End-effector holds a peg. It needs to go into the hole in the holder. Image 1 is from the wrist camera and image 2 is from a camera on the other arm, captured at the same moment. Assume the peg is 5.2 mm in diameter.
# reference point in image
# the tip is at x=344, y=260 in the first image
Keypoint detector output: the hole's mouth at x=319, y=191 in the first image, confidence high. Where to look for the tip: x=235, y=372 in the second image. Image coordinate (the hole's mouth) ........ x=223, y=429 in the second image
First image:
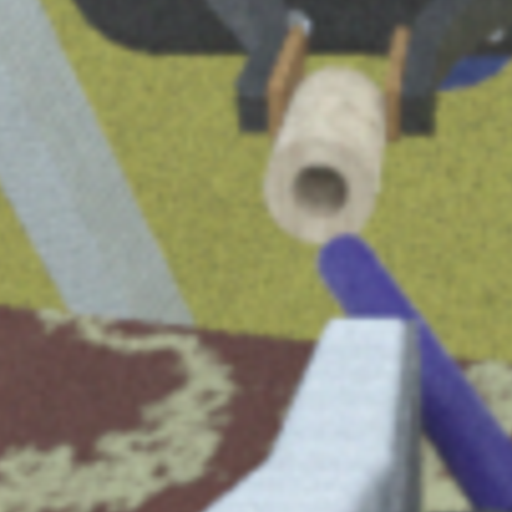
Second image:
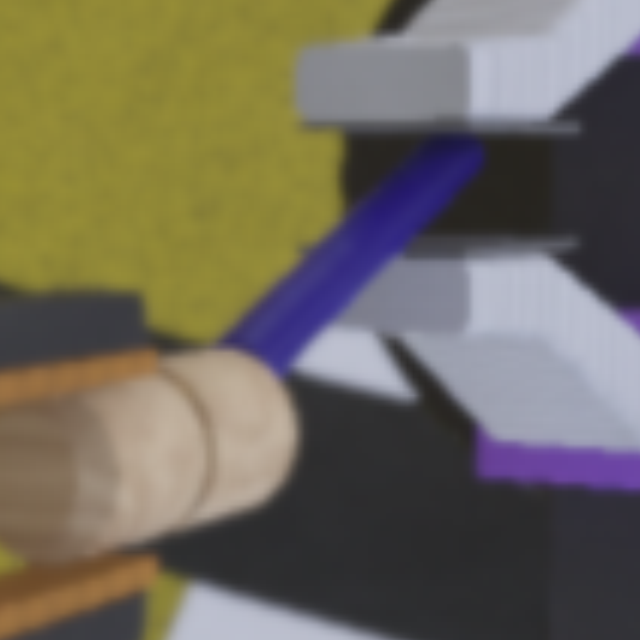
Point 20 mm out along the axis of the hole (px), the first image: x=297, y=276
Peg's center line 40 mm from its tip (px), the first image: x=497, y=481
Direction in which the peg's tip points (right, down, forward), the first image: [-0.34, -0.50, 0.80]
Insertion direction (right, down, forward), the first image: [0.00, -0.51, 0.86]
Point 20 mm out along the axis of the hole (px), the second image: x=348, y=399
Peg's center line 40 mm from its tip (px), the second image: x=430, y=175
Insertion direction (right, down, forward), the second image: [-0.48, 0.00, -0.88]
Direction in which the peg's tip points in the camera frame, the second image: [-0.44, 0.34, -0.83]
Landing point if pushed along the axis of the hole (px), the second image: x=177, y=383
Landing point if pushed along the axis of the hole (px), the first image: x=351, y=225
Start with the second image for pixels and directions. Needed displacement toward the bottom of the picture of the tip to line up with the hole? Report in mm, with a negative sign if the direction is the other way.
4
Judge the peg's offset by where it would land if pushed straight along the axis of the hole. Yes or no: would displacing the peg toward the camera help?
Yes
